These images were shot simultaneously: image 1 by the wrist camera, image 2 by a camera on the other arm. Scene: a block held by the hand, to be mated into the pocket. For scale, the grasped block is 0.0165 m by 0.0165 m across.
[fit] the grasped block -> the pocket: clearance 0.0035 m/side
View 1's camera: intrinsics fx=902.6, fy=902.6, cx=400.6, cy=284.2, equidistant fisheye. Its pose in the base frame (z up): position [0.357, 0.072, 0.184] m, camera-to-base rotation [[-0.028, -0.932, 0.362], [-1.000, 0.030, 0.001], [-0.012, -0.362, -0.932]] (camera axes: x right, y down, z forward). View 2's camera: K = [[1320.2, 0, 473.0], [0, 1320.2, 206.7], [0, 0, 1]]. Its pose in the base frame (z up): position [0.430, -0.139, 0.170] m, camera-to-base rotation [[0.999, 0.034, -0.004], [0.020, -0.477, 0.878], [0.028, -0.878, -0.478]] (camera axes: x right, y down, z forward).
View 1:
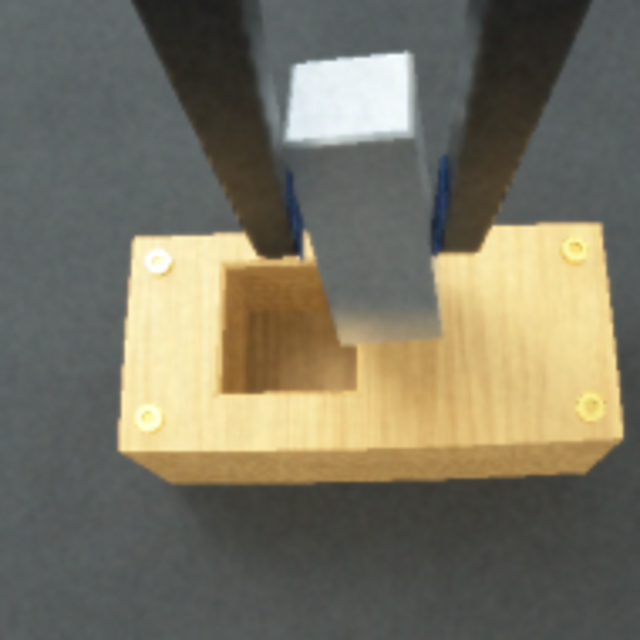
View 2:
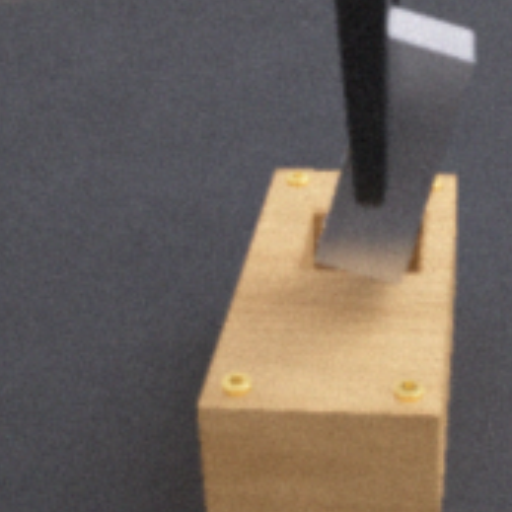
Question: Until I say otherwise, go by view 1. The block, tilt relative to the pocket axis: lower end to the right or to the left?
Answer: right
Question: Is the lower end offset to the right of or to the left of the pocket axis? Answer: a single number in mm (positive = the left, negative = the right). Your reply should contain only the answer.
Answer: -18
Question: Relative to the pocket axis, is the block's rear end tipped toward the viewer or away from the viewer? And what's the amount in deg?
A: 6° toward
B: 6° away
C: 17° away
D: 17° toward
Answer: C
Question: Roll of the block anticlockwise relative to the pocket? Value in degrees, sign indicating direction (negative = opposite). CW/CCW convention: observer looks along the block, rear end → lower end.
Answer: 0
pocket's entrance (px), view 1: [288, 325]
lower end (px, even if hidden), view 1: [392, 303]
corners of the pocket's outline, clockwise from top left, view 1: [224, 265], [355, 261], [356, 389], [219, 392]
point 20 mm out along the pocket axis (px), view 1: [271, 284]
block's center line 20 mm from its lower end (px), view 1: [375, 225]
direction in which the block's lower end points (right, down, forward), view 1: [0.11, 0.60, 0.79]
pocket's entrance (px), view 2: [363, 239]
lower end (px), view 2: [360, 257]
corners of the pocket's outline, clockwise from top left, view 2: [312, 209], [424, 213], [418, 271], [297, 267]
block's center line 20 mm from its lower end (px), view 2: [389, 162]
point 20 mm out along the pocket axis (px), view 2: [362, 150]
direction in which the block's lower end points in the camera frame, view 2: [-0.30, 0.88, 0.38]
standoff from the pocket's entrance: 7 mm
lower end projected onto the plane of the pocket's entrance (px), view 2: [360, 287]
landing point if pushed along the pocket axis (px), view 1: [392, 316]
